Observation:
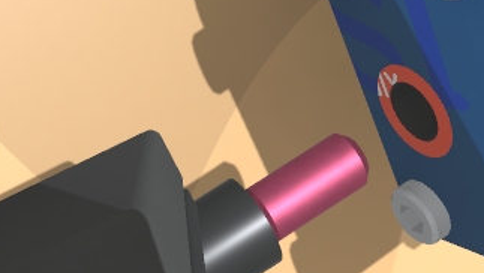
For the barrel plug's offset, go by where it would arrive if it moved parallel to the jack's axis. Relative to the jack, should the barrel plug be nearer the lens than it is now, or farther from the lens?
Nearer
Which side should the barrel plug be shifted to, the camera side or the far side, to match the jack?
The camera side, 2.0 mm.
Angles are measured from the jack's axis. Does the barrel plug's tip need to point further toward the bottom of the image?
No
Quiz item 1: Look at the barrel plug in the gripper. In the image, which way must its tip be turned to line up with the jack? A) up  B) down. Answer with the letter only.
A
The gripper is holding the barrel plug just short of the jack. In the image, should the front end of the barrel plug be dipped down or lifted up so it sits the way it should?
up
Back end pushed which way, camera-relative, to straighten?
Toward the camera.
